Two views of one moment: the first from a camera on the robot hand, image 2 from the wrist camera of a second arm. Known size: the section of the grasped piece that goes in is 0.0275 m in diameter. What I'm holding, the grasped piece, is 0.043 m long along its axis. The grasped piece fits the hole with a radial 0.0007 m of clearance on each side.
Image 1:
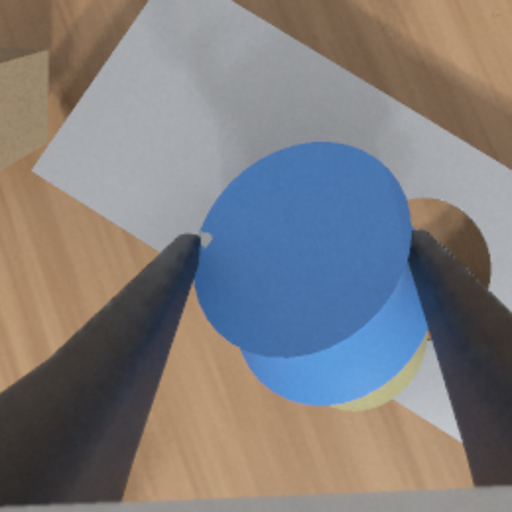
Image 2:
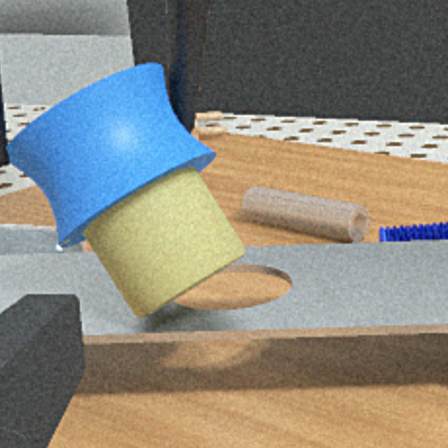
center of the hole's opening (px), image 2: (230, 286)
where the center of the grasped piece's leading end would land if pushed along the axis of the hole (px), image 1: (360, 335)
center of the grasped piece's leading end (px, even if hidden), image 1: (362, 340)
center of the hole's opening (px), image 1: (425, 267)

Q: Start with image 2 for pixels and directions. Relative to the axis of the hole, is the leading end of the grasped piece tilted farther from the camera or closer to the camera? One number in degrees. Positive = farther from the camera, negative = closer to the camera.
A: -22

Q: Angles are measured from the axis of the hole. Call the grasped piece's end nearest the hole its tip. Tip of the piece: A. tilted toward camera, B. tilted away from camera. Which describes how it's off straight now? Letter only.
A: A
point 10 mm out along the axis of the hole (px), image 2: (227, 245)
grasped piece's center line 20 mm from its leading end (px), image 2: (143, 206)

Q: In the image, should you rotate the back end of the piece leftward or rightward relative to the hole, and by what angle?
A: Rightward, 26°
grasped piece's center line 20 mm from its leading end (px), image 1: (336, 298)
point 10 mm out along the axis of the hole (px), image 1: (431, 271)
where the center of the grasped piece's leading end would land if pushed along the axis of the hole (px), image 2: (196, 318)

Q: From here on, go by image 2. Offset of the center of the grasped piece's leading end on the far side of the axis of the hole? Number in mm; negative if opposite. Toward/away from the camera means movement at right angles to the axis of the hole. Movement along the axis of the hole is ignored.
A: -17.3

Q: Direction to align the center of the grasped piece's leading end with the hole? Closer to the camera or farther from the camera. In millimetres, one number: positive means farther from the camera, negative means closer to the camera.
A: 17.3
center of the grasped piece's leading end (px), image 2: (193, 286)

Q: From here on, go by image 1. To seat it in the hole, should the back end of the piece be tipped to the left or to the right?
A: right

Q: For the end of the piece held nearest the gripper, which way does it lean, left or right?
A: left
